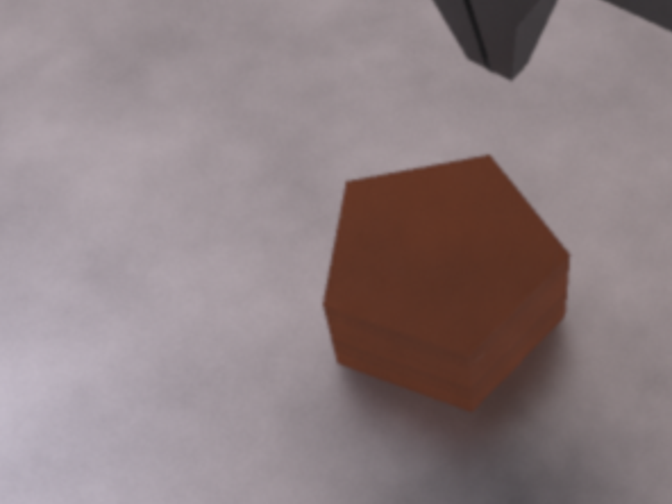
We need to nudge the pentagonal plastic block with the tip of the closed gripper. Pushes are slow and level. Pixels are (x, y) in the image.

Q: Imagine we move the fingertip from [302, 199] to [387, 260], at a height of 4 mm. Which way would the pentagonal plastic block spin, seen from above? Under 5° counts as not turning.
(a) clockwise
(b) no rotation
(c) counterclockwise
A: b
